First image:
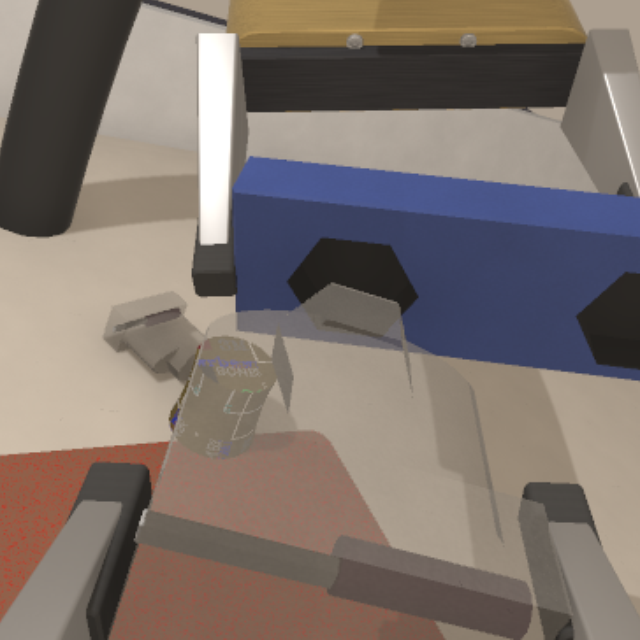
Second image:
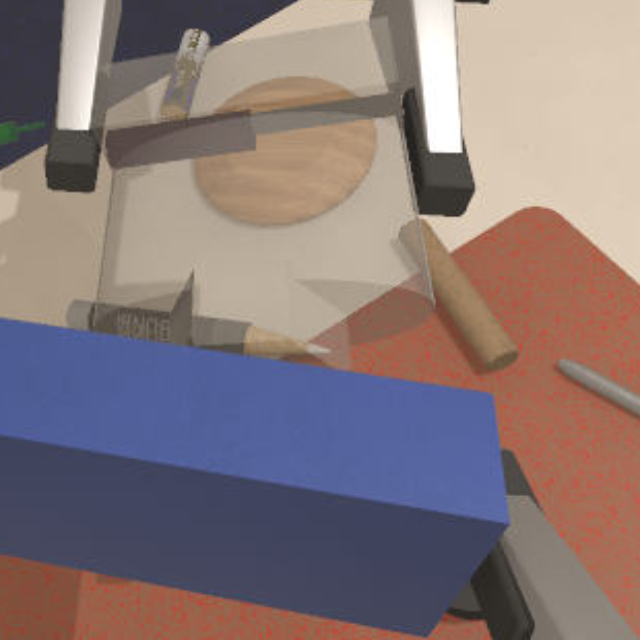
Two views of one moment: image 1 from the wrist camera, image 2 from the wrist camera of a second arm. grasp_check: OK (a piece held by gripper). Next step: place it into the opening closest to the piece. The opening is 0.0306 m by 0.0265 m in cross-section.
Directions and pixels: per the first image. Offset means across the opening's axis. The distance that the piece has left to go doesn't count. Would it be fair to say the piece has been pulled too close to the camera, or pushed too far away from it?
pushed
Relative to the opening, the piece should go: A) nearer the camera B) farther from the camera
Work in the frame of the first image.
A
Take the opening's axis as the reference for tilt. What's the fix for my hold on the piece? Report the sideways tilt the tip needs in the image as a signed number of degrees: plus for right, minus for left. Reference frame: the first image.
5°
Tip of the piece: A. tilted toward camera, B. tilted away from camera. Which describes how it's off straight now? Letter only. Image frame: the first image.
B
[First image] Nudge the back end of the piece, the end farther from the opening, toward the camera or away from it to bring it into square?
Away from it
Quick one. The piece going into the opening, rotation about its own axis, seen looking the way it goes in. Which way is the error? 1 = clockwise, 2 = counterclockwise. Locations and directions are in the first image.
1
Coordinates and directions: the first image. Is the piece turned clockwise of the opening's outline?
Yes.
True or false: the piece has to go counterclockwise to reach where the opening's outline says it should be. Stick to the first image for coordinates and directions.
True.
